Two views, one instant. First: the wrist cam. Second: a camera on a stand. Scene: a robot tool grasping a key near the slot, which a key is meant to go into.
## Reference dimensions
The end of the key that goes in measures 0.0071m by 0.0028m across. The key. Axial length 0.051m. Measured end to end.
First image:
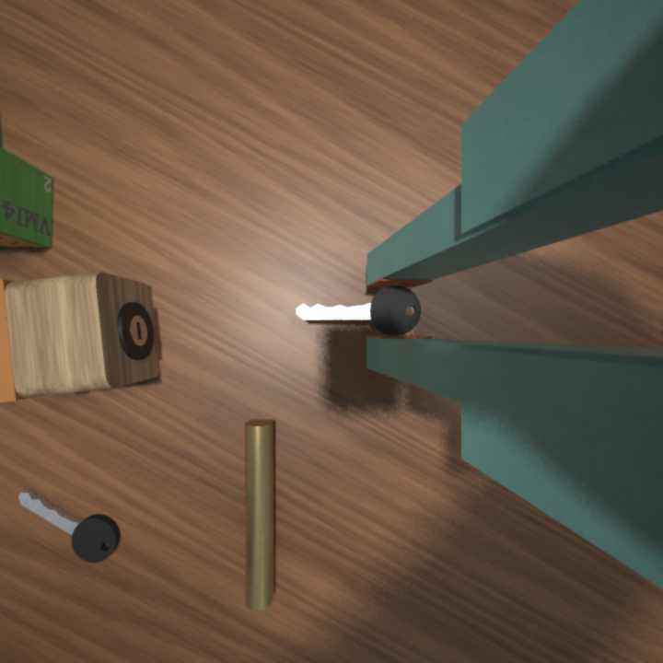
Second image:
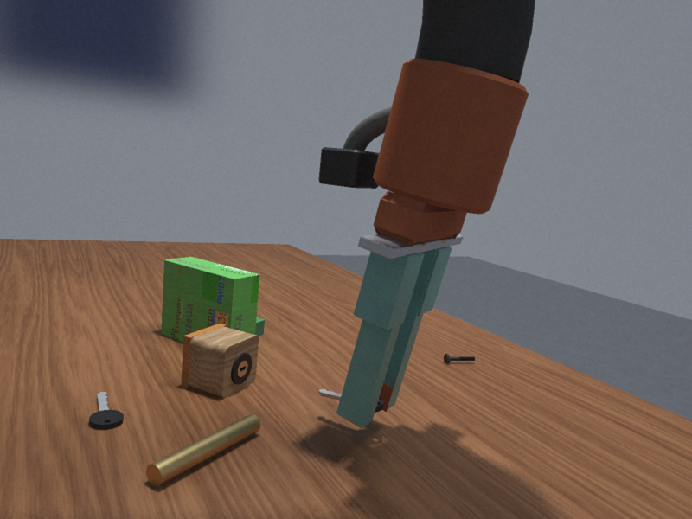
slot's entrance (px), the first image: x=139, y=330
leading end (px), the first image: x=296, y=311
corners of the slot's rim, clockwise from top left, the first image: x=136, y=322, x=140, y=322, x=141, y=339, x=138, y=339
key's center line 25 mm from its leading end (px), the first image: x=355, y=311
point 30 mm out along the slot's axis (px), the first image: x=209, y=322
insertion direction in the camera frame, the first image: [-0.99, 0.11, 0.00]
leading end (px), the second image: x=319, y=391
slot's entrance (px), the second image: x=242, y=368
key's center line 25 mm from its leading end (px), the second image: x=349, y=399
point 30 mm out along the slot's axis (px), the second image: x=275, y=378
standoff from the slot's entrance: 67.7 mm
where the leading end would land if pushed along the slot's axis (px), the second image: x=243, y=368
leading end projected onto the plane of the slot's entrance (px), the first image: x=138, y=328
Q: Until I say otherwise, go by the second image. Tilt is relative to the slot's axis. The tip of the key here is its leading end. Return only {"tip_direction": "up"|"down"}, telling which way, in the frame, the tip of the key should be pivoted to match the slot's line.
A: {"tip_direction": "up"}
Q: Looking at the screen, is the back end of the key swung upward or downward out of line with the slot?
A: upward
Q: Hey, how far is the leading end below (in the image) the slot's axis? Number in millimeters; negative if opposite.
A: -0.4
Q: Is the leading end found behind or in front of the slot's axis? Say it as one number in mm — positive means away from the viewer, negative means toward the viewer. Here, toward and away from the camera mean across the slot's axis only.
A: 0.7
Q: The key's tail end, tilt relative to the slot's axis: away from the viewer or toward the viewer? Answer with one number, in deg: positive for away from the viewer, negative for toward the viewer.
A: -8
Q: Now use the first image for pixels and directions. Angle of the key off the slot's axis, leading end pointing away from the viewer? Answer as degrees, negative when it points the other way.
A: 6
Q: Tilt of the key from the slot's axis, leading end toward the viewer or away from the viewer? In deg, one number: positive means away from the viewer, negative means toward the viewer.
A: 6
